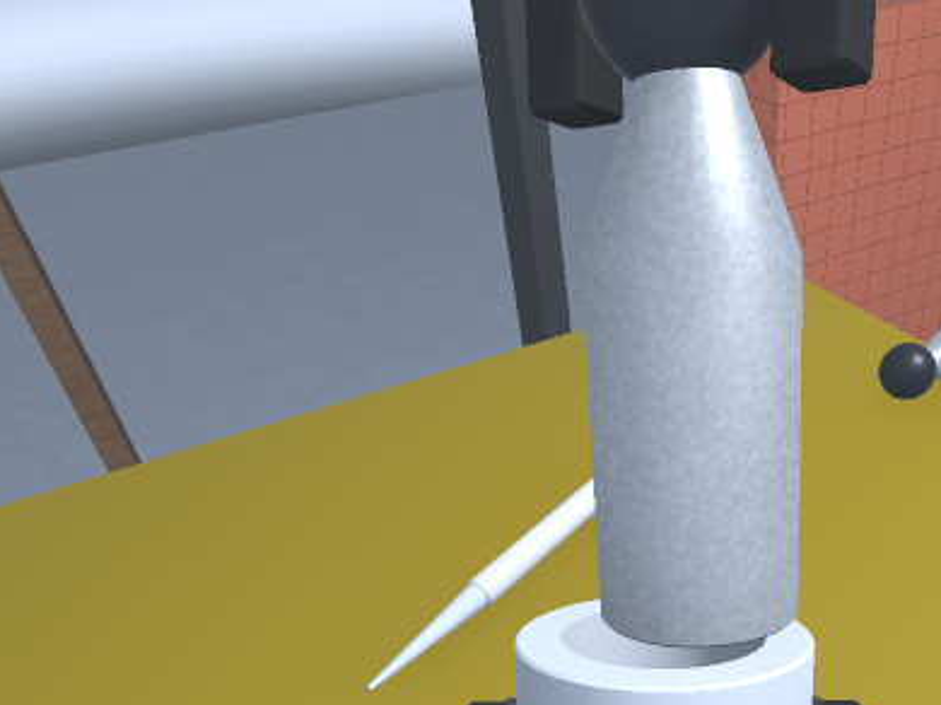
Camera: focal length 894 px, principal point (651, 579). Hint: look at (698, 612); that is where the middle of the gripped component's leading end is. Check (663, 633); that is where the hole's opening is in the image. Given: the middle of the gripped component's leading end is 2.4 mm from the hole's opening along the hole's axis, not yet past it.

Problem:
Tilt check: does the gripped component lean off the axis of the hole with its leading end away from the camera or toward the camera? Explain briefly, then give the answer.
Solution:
Leading end at (698, 612)
50 mm back along its center line: (688, 176)
If it were straight, that would be at (702, 180)
The difference has a component of 5.4 px toward the camera
At about 1.68 px/mm, that's 5.4 / 1.68 = 3.2 mm
Its tail end leans asin(3.2 / 50) = 4° that way, so its leading end points away from the camera
=> Away
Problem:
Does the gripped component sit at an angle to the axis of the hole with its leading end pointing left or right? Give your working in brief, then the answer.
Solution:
Leading end at (698, 612)
50 mm back along its center line: (688, 176)
If it were straight, that would be at (702, 180)
The difference has a component of 14.2 px left
At about 9.15 px/mm, that's 14.2 / 9.15 = 1.6 mm
Its tail end leans asin(1.6 / 50) = 2° that way, so its leading end points right
=> Right
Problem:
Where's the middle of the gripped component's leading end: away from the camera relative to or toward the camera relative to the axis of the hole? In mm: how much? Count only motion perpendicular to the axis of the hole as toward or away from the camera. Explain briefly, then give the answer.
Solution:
Leading end at (698, 612), hole at (663, 633)
Gap along the axis ≈ 2.4 mm
Pushed straight in, it lands at (698, 630)
Its miss has a component of 3.8 px away from the camera
Scale that way ≈ 2.46 px/mm
Offset = 3.8 / 2.46 = 1.5 mm
=> 1.5 mm away
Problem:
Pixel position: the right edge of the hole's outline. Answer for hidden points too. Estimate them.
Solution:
(765, 634)
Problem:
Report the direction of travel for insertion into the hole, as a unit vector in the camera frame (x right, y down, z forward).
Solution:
[0.00, 0.97, 0.25]
